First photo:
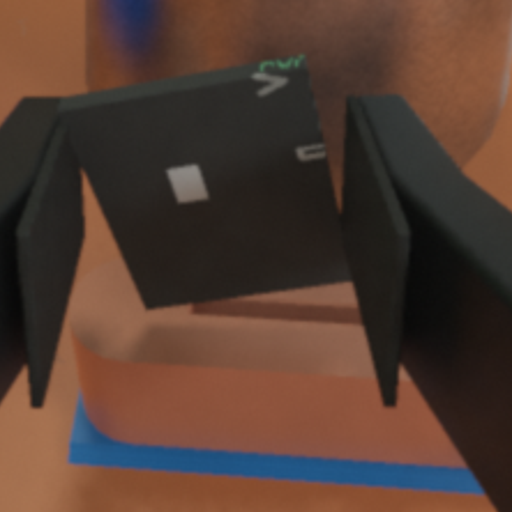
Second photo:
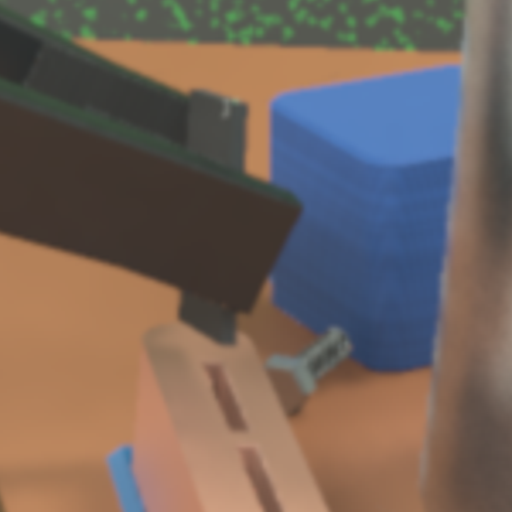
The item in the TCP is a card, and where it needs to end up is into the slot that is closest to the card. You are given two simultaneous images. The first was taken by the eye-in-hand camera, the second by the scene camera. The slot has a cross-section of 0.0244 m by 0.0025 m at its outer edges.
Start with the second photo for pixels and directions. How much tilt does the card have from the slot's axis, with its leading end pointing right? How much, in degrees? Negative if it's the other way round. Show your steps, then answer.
Leading end at (206, 333)
30 mm back along its center line: (217, 110)
If it were straight, that would be at (224, 120)
The difference has a component of 7.3 px left
At about 7.56 px/mm, that's 7.3 / 7.56 = 1.0 mm
Its tail end leans asin(1.0 / 30) = 2° that way, so its leading end points right
Final answer: 2

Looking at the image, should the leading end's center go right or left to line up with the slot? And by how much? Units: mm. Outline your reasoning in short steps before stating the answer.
Leading end at (206, 333), slot at (226, 395)
Gap along the axis ≈ 6.6 mm
Pushed straight in, it lands at (202, 380)
Its miss has a component of 25.2 px left
Scale that way ≈ 7.49 px/mm
Offset = 25.2 / 7.49 = 3.4 mm
Final answer: 3.4 mm right

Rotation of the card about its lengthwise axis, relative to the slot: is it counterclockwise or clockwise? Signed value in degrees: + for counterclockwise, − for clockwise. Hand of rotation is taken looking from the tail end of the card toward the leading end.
4

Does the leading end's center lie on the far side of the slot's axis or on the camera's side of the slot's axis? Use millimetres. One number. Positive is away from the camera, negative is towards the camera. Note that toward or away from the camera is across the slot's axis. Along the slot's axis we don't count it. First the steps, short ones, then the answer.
The second photo: leading end at (206, 333), slot at (226, 395)
The first photo: leading end at (247, 290), slot at (292, 310)
Let g be the gap along the axis, d the offset away from the second photo's camera, and s the offset to the right in the second photo
s ≈ -3.4 mm
In the second photo it looks 8.0 mm out along the axis: 0.93 g + 0.37 d = 8.0
In the first photo it looks -5.2 mm across the axis (right is positive): -0.99 d + 0.13 s = -5.2
Solving: g = 6.7 mm, d = 4.8 mm
Final answer: 4.8

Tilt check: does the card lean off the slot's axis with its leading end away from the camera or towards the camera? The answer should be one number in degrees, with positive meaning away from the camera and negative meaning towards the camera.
-13

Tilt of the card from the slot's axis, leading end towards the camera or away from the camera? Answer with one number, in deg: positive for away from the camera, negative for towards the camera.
-13
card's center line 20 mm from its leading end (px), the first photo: (208, 169)
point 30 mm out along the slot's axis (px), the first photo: (308, 132)
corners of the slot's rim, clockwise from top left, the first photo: (192, 295), (393, 308), (395, 325), (190, 312)
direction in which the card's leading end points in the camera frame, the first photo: [0.23, 0.72, 0.65]
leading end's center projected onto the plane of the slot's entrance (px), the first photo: (246, 323)

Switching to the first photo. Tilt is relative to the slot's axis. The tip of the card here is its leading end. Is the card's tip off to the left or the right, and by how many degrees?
The right, 13°

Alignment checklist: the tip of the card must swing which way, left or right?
left
